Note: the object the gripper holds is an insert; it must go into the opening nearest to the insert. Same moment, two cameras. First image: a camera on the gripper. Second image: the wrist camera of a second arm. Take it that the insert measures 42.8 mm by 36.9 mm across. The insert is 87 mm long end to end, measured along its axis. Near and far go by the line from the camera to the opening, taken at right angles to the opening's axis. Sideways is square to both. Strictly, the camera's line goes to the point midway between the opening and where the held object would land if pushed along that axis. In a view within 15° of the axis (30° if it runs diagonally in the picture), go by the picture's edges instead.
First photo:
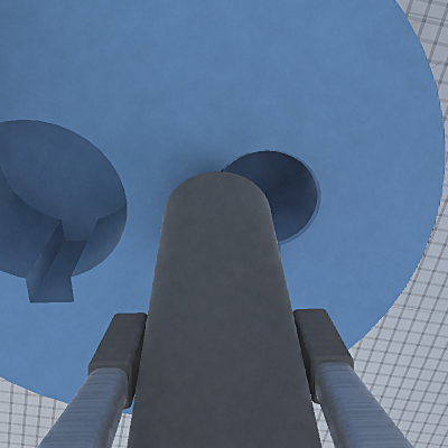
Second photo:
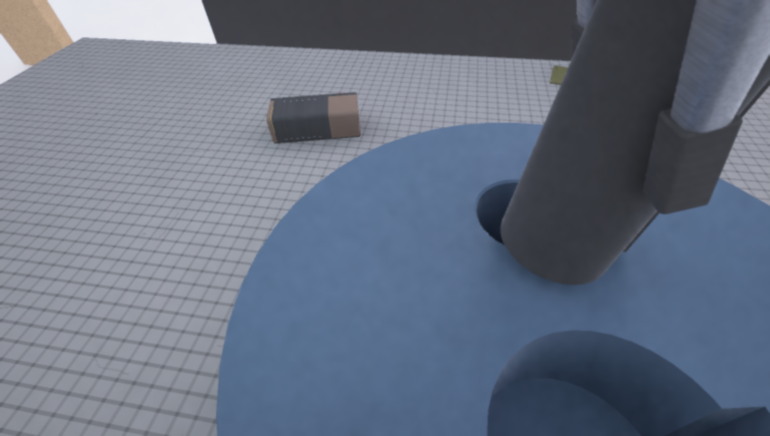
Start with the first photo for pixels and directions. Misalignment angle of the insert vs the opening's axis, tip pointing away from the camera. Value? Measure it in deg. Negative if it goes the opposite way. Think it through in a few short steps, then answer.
Tip at (217, 217)
50 mm back along its center line: (221, 348)
If it were straight, that would be at (219, 333)
The difference has a component of 16.4 px further from the camera
At about 3.34 px/mm, that's 16.4 / 3.34 = 4.9 mm
Its rear end leans asin(4.9 / 50) = 6° that way, so its tip points nearer to the camera
Final answer: -6
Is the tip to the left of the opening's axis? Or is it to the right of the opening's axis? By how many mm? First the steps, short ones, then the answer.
Tip at (217, 217), opening at (265, 200)
Gap along the axis ≈ 3.8 mm
Pushed straight in, it lands at (217, 211)
Its miss has a component of 49.4 px to the left
Scale that way ≈ 2.83 px/mm
Offset = 49.4 / 2.83 = 17.5 mm
Final answer: 17.5 mm left
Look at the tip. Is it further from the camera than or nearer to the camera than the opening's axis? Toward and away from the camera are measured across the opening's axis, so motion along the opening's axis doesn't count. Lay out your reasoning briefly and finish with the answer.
The first photo: tip at (217, 217), opening at (265, 200)
The second photo: tip at (553, 240), opening at (525, 212)
Let g be the gap along the axis, d the offset away from the first photo's camera, and s the offset to the right in the first photo
s ≈ -17.4 mm
In the first photo it looks 2.1 mm out along the axis: 0.5 g + 0.86 d + 0.1 s = 2.1
In the second photo it looks -6.1 mm out along the axis: 0.73 g + 0.4 d + 0.56 s = -6.1
Solving: g = 3.7 mm, d = 2.3 mm
Final answer: Further
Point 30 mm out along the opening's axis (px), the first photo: (277, 253)
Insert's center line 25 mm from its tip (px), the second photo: (586, 186)
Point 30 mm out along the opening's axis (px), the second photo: (548, 149)
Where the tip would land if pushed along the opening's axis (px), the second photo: (550, 246)
